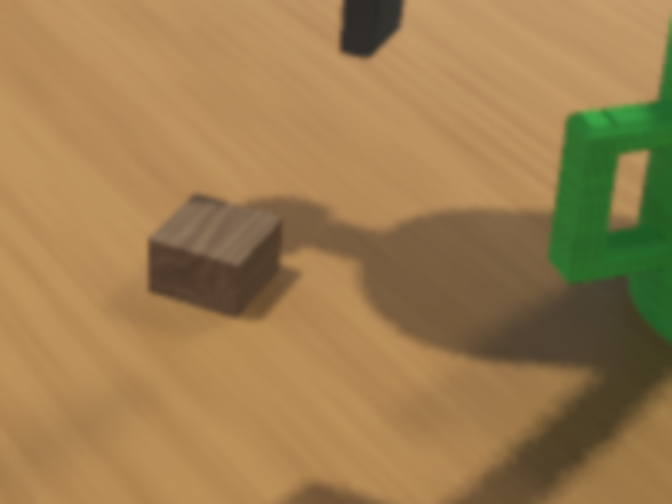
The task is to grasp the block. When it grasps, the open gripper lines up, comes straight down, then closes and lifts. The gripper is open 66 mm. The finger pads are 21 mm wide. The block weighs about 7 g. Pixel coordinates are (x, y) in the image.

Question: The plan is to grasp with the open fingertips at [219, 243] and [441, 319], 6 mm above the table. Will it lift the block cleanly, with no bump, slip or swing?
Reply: No
